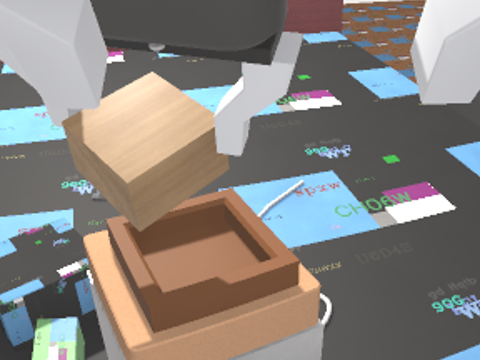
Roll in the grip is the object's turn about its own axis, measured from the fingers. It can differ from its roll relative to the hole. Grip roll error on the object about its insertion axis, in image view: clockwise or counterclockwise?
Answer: clockwise

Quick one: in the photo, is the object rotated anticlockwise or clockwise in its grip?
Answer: It's rotated clockwise in its grip.

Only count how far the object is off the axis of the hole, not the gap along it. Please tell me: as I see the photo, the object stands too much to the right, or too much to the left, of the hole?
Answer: Too much to the left

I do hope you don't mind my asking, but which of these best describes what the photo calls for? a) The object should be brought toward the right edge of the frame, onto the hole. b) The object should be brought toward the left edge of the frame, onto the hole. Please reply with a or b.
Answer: a

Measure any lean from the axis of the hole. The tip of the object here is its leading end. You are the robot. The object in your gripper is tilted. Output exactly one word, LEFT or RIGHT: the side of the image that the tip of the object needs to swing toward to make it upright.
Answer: LEFT

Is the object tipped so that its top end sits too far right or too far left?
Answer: left

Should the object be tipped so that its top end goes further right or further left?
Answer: right

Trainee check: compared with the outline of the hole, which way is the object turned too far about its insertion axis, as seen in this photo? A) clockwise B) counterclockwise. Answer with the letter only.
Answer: B

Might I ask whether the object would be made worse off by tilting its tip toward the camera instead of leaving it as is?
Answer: No
